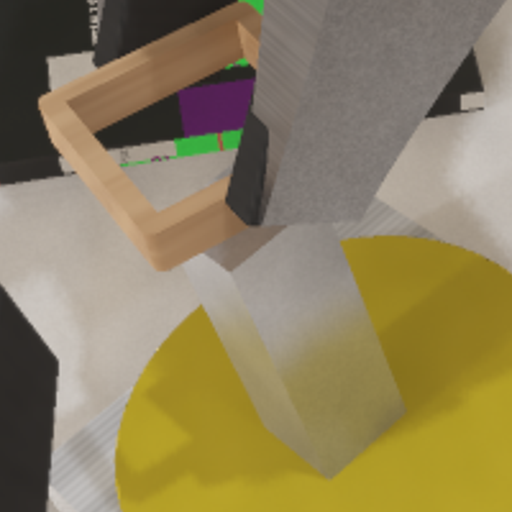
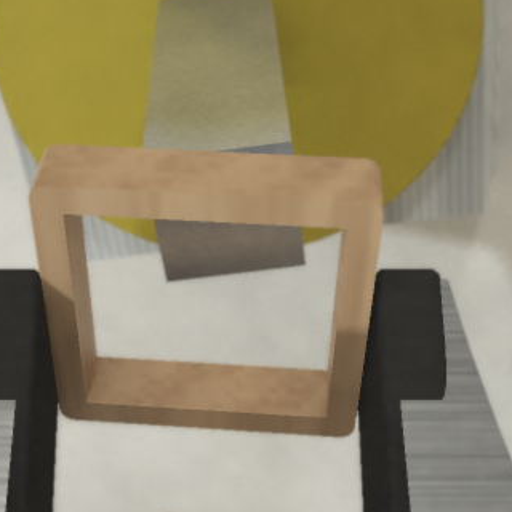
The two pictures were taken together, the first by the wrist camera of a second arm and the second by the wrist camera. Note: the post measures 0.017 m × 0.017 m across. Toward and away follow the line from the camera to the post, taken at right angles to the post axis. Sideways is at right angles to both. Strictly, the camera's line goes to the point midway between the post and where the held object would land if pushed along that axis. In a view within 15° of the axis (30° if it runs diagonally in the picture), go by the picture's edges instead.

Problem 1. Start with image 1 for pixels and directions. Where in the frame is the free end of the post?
(240, 209)
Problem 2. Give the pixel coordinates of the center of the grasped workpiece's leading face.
(209, 149)
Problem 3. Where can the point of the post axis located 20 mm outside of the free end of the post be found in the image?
(192, 105)
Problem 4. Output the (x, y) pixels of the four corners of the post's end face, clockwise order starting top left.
(159, 220), (249, 150), (322, 198), (230, 273)
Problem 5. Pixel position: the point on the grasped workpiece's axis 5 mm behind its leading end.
(202, 121)
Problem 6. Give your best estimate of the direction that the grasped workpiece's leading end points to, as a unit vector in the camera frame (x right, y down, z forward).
[0.08, 0.66, 0.75]
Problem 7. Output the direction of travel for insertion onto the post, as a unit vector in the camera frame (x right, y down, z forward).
[0.22, 0.65, 0.72]
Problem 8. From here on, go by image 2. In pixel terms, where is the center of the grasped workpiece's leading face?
(210, 277)
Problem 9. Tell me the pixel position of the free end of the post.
(226, 214)
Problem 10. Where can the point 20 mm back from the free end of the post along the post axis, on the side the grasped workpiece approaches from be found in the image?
(229, 319)
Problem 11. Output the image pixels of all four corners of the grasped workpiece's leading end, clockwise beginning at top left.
(42, 141), (382, 157), (352, 390), (72, 373)
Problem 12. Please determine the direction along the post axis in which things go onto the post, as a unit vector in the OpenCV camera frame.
[0.00, -0.57, 0.82]
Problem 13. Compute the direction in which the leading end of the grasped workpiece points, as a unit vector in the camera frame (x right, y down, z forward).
[0.09, -0.66, 0.75]
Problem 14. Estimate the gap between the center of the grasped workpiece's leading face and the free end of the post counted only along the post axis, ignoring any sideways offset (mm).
13.7
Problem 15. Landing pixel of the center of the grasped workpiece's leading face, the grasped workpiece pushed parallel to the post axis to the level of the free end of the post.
(210, 208)
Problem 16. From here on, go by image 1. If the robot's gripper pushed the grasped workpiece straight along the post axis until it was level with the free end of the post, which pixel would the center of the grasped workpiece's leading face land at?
(241, 219)
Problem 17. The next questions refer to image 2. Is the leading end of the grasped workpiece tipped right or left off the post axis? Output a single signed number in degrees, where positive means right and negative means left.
5
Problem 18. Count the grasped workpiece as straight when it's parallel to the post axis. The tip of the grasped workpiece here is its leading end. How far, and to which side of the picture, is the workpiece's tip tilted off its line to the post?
5° to the right
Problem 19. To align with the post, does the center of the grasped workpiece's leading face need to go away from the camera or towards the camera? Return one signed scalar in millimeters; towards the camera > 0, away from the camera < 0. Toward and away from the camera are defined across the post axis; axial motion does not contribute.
-0.9
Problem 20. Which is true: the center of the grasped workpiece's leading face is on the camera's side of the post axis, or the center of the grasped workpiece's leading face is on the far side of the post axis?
Camera's side
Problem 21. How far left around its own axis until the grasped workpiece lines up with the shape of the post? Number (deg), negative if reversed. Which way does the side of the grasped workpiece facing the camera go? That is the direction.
8
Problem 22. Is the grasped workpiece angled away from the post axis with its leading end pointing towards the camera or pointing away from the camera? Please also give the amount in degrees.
6° towards
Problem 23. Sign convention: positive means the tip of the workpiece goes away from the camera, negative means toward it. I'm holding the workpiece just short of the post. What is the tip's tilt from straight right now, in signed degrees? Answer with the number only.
-6
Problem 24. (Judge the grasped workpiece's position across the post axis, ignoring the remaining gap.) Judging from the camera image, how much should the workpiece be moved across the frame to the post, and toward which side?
1.8 mm toward the right
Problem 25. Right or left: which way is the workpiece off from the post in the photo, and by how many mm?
Left, 1.8 mm
